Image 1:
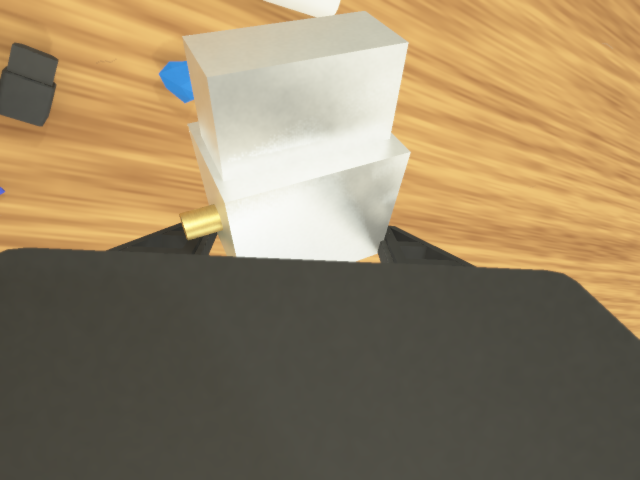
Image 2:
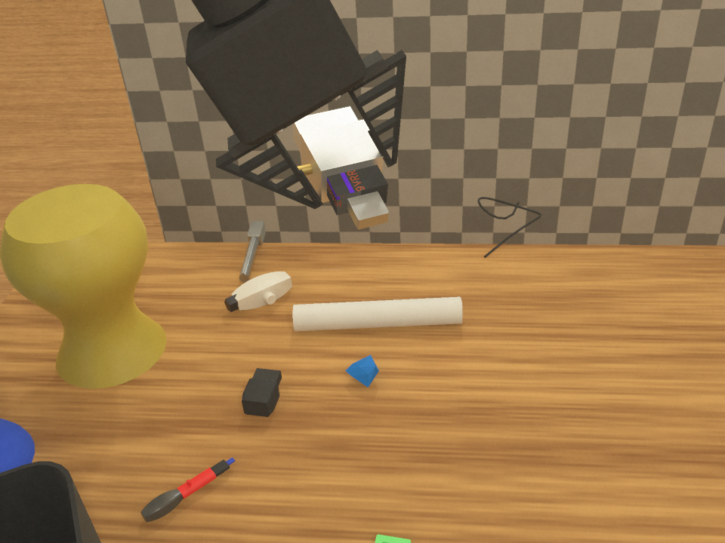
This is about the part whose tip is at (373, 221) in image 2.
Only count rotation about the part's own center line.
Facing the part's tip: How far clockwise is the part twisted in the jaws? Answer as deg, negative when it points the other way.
25
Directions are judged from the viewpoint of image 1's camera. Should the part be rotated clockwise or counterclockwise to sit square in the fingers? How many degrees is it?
clockwise, 25°
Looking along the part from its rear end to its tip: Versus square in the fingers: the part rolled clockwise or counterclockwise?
counterclockwise
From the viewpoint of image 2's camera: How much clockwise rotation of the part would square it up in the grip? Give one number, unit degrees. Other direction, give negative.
-25
